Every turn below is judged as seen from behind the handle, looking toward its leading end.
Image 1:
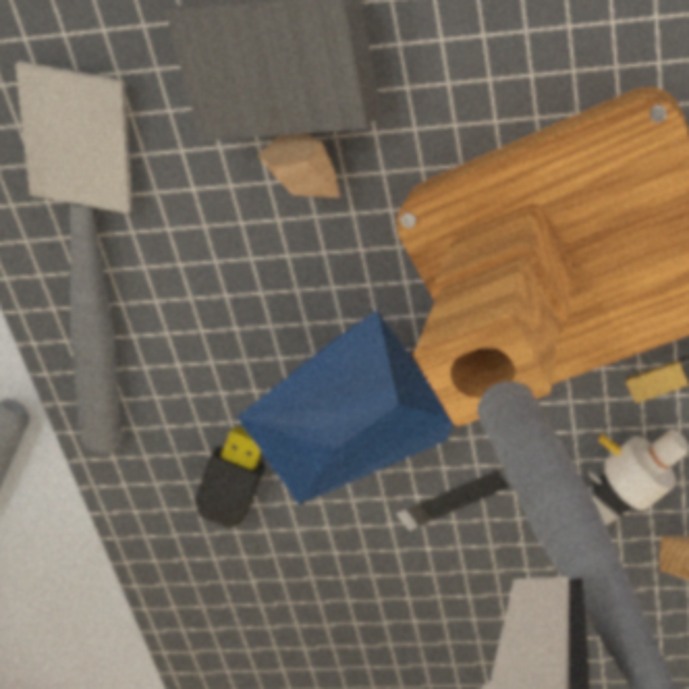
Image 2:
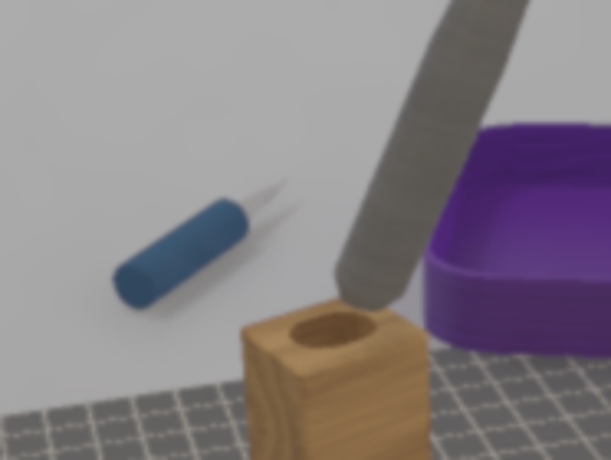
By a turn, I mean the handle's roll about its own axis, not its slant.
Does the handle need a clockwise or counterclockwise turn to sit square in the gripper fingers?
Clockwise
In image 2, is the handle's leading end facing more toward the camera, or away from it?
Away
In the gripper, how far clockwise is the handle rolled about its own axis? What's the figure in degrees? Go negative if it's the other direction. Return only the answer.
-12
